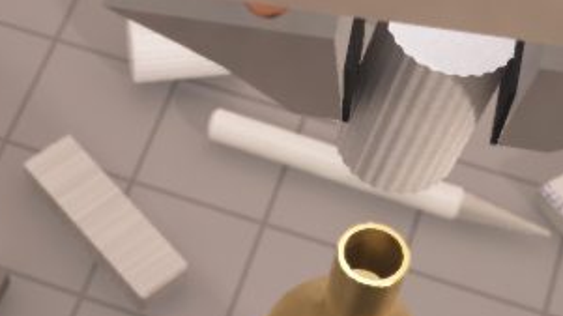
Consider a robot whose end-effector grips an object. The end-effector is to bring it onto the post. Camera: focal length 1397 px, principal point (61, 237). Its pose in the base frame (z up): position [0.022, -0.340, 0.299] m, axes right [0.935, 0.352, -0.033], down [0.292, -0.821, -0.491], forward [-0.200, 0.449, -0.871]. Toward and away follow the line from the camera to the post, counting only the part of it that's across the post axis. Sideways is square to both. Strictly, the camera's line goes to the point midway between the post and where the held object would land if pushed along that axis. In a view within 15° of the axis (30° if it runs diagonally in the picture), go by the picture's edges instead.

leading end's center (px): (395, 142)
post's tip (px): (373, 254)
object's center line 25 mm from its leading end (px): (446, 34)
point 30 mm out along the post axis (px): (408, 150)
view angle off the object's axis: 36°
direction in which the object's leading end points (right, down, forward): [-0.05, 0.47, 0.88]
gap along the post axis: 30.3 mm
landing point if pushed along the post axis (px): (361, 247)
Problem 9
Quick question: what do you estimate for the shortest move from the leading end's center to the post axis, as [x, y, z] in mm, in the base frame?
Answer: [2.1, -0.6, 0.0]
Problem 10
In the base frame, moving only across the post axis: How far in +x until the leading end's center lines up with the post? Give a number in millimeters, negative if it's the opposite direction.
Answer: +2.1
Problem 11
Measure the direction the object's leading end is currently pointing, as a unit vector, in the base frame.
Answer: [-0.08, -0.01, -1.00]
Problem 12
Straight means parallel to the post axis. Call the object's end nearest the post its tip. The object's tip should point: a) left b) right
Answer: b
